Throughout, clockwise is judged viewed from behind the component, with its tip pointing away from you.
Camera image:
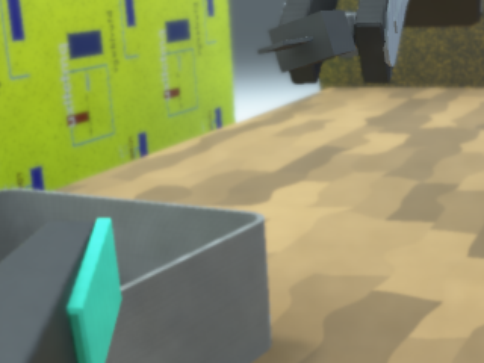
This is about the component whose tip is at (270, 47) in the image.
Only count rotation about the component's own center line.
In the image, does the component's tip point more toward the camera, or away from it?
Toward

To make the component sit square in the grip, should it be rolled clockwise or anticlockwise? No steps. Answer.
Anticlockwise
